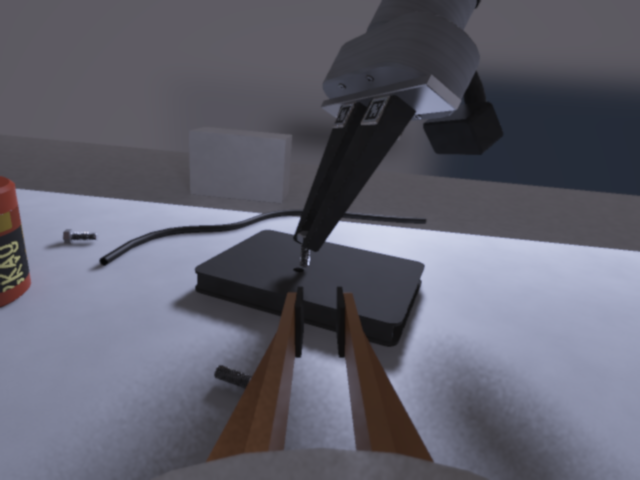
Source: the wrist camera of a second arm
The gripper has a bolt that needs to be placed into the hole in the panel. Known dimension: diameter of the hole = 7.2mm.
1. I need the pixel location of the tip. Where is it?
[304, 265]

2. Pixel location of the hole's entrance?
[298, 269]

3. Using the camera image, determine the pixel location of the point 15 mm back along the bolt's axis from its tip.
[305, 243]

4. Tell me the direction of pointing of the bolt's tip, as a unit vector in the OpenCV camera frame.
[-0.08, 0.92, 0.39]

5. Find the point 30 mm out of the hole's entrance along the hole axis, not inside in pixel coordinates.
[301, 224]

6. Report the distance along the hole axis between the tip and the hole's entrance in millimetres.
2.8 mm

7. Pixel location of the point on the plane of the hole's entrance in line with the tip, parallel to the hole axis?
[303, 269]

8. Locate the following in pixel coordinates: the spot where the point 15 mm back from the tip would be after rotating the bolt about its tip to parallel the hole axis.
[305, 243]
